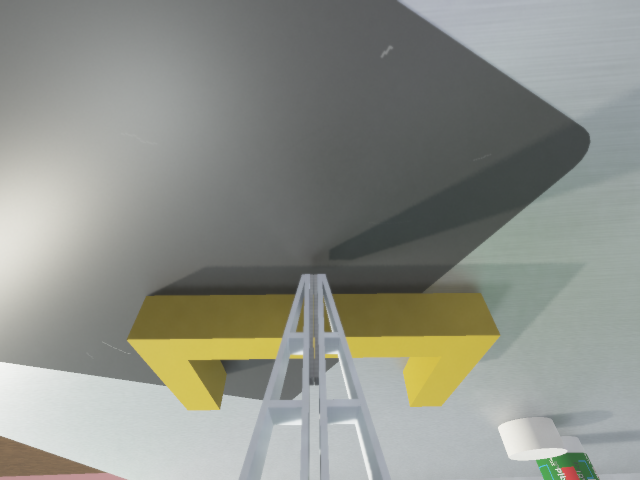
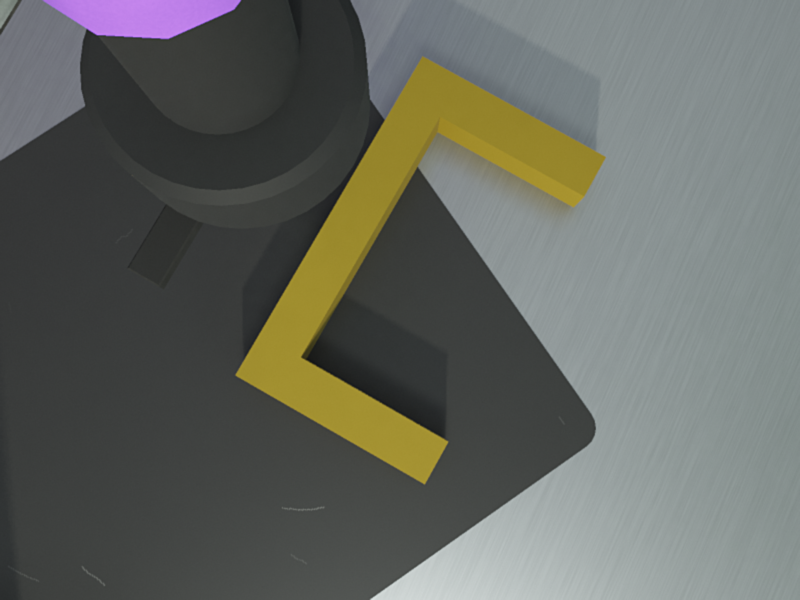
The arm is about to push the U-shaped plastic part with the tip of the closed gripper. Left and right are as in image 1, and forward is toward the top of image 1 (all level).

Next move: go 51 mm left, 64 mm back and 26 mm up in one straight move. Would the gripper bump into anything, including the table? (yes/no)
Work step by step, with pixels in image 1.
Path of the gripper's tip: [313, 279] to [213, 402]
Height above the table: 7 mm to 34 mm
After 24 mm, a finger hits the U-shaped plastic part at [289, 338].
Answer: yes
